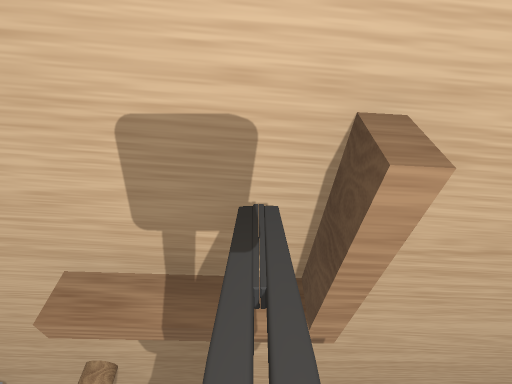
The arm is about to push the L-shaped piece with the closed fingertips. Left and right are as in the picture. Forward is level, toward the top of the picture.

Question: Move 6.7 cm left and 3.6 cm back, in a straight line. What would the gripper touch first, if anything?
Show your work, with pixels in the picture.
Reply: Path of the gripper's tip: (258, 215) to (126, 264)
Height above the table: 1.2 cm to 1.2 cm
Nothing is in the way.
Answer: Nothing
